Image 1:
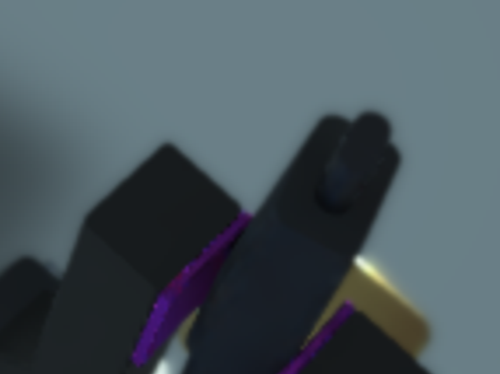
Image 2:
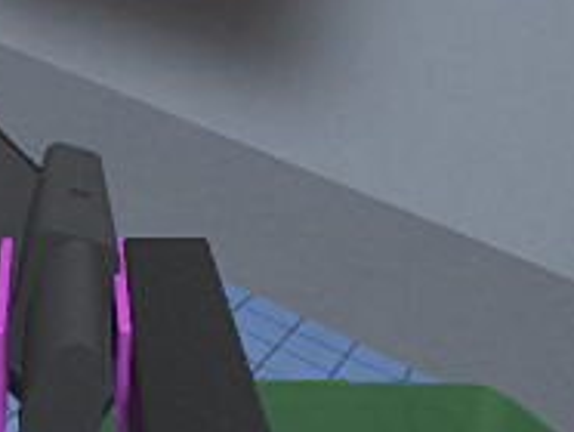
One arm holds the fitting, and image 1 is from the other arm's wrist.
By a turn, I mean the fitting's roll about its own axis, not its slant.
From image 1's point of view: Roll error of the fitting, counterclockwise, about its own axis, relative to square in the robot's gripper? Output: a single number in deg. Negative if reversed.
16
